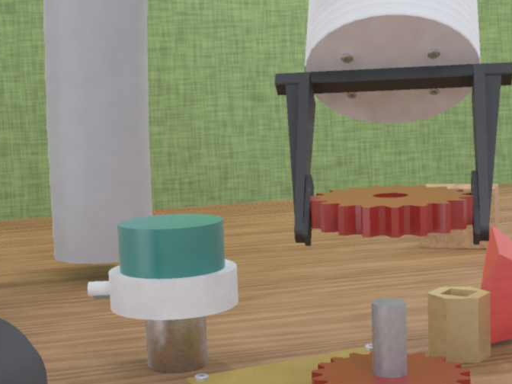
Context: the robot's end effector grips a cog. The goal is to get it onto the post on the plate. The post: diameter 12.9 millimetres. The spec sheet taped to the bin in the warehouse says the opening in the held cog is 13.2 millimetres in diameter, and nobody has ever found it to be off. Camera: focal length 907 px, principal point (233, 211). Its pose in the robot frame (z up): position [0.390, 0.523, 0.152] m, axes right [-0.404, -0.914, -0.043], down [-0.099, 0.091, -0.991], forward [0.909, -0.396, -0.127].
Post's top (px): (388, 301)
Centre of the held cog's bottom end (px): (390, 222)
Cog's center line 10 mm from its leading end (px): (390, 196)
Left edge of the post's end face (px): (371, 302)
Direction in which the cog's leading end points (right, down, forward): [0.04, 0.99, 0.15]
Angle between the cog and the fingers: 39°
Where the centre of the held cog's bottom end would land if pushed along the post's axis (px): (392, 301)
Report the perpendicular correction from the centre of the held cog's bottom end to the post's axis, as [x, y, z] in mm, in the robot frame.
[-0.3, 2.0, 0.0]
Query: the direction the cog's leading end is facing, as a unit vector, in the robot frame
[0.02, -0.01, -1.00]
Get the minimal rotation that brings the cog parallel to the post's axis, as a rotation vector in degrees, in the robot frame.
[1, 1, 0]
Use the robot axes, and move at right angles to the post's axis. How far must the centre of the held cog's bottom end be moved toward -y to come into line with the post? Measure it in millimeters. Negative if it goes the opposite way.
-2.0
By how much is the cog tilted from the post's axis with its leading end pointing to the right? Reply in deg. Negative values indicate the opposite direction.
0
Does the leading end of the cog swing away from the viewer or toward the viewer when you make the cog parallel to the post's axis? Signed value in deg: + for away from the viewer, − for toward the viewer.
-1
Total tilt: 1°
